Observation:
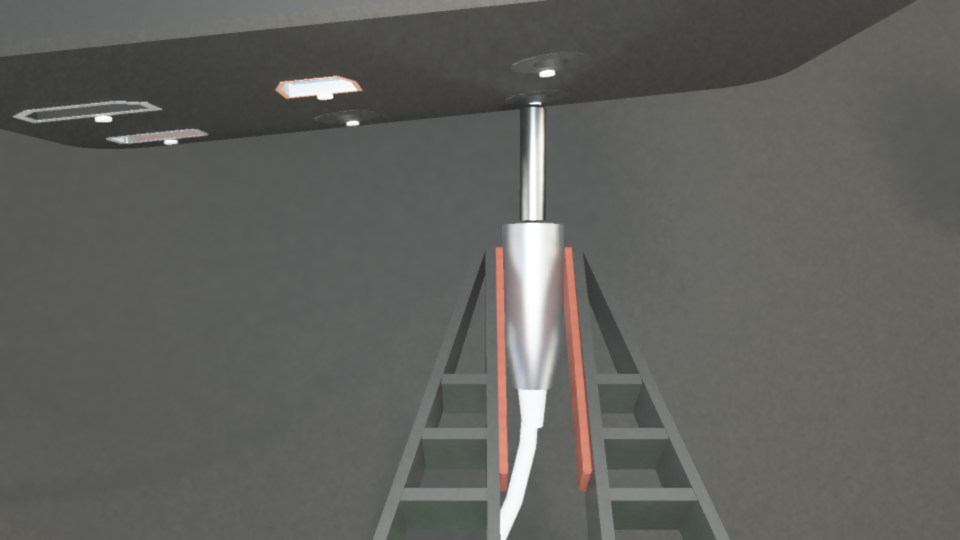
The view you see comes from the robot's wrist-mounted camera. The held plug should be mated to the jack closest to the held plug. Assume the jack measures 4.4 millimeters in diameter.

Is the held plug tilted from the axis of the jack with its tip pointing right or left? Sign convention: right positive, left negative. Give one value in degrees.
6

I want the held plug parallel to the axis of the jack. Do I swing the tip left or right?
Left

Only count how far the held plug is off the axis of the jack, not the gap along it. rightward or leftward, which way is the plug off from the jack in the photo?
leftward
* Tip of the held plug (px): [533, 105]
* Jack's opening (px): [537, 97]
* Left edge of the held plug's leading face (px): [523, 105]
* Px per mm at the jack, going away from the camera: 1.2
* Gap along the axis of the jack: 1.4 mm
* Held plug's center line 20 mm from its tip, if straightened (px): [546, 237]
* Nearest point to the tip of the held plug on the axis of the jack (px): [537, 106]
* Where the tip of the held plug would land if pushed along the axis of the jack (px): [532, 96]
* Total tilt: 6°
